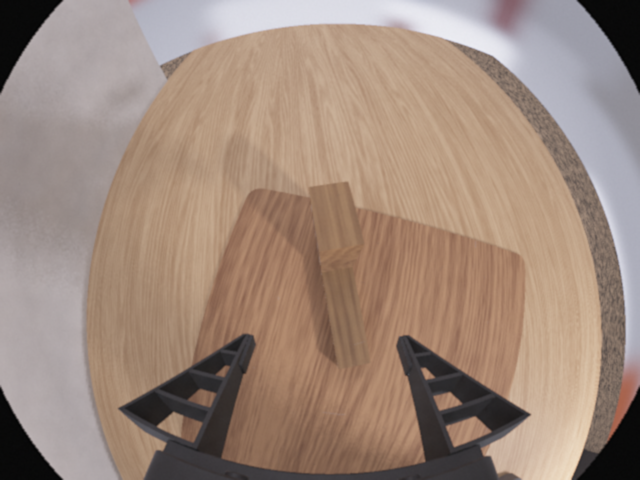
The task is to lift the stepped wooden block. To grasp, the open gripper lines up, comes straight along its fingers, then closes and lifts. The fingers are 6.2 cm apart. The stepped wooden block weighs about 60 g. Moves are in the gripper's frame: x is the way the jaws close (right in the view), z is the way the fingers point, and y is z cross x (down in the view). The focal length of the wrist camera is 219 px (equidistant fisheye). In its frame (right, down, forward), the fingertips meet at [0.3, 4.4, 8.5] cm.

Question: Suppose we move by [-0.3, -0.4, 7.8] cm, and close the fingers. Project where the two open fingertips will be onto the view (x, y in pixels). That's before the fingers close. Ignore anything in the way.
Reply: [280, 257] and [365, 258]

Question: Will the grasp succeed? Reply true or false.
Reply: true
